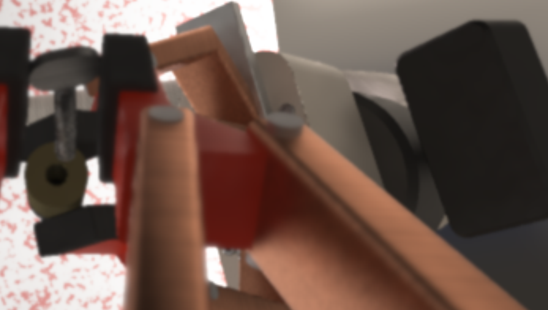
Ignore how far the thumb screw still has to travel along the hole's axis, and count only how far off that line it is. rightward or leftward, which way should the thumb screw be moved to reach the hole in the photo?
leftward
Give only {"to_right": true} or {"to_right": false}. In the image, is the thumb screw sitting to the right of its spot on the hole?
{"to_right": true}
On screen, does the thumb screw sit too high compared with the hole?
Yes
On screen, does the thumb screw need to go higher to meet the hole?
No
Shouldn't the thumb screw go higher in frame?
No
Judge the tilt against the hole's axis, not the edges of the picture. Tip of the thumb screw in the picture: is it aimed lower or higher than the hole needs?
lower
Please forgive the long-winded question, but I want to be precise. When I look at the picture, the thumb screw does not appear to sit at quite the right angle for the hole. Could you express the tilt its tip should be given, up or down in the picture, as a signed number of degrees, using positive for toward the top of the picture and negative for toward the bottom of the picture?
+18°
